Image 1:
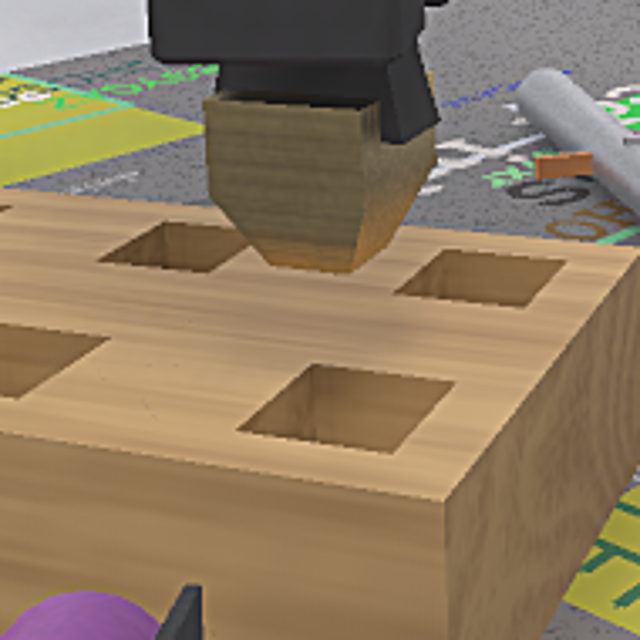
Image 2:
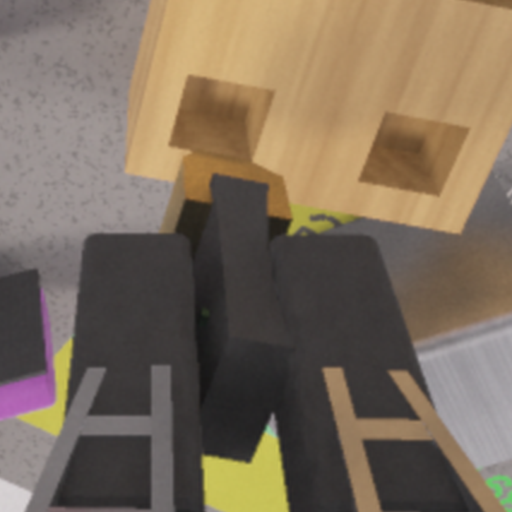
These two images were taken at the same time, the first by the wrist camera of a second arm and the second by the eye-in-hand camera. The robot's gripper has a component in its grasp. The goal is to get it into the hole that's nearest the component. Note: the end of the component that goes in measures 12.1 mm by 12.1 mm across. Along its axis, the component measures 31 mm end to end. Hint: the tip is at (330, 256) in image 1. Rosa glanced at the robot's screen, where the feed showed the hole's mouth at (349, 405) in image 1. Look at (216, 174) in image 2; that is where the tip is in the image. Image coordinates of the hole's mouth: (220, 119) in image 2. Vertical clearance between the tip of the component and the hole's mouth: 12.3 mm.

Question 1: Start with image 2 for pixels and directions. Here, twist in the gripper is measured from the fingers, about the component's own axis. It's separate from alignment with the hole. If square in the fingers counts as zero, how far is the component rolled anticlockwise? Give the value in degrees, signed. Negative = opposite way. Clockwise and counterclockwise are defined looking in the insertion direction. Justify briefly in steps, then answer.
Across its tip, its midline runs from (191, 169) to (240, 178)
Square in the fingers, that would run from (191, 173) to (241, 174)
So it's rolled about 14° clockwise
Answer: -14

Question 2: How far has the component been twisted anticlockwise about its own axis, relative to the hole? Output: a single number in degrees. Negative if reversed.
-1

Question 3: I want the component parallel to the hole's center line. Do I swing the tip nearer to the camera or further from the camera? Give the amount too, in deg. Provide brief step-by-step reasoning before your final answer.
If it were straight, the component would be seen about 40° from end-on
It's seen about 40° from end-on
Its rear end leans 40 - 40 = 0°
Answer: 0°

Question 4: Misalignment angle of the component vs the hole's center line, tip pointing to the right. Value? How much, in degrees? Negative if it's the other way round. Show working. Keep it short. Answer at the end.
Tip at (216, 174)
30 mm back along its center line: (239, 392)
If it were straight, that would be at (239, 392)
The difference has a component of 0.0 px to the right
At about 11.0 px/mm, that's 0.0 / 11.0 = 0.0 mm
Its rear end leans asin(0.0 / 30) = 0° that way
Answer: 0

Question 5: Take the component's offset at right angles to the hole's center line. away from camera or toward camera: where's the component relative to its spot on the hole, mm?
toward camera, 0.7 mm

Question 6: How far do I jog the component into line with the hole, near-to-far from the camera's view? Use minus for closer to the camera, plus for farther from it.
+0.7 mm

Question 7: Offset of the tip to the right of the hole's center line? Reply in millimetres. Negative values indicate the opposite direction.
-1.5

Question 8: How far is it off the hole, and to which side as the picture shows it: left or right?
1.5 mm to the left
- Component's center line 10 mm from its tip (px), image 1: (323, 122)
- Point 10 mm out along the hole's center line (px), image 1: (343, 278)
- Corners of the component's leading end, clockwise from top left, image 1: (270, 266), (312, 238), (387, 246), (349, 275)
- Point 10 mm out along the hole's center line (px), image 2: (226, 165)
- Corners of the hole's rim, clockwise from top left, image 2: (187, 73), (275, 90), (252, 162), (167, 146)
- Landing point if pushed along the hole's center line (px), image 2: (209, 115)
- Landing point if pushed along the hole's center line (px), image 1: (337, 414)
